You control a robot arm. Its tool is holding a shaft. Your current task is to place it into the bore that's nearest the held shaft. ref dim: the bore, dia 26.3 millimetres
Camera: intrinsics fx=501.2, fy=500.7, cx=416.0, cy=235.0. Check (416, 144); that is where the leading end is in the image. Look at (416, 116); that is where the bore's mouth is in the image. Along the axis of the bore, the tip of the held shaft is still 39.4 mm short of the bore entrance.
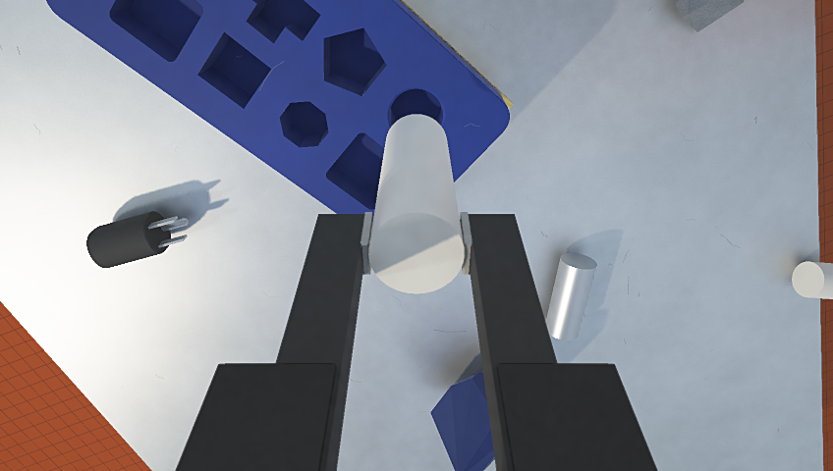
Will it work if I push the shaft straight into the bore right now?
Yes. It's lined up and straight, so slide it straight in.
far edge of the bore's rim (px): (416, 142)
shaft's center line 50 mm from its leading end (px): (416, 195)
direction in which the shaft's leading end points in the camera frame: [0.00, -0.50, 0.87]
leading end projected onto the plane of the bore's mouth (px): (416, 116)
